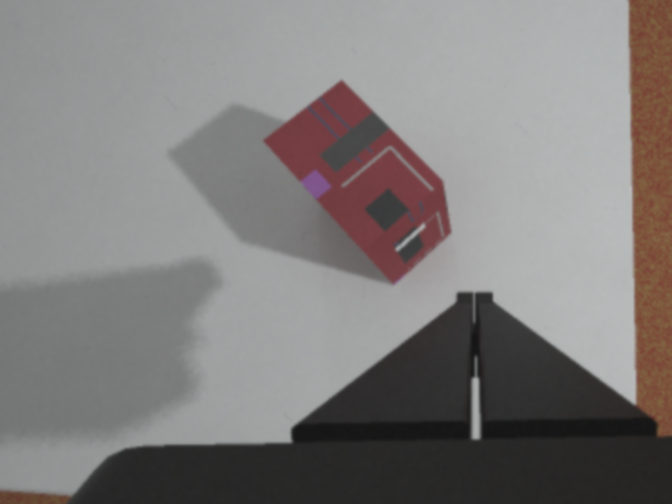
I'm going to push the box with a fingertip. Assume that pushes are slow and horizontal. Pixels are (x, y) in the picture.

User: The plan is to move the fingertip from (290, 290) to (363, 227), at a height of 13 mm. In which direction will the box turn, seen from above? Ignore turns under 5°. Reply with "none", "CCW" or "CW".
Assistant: none
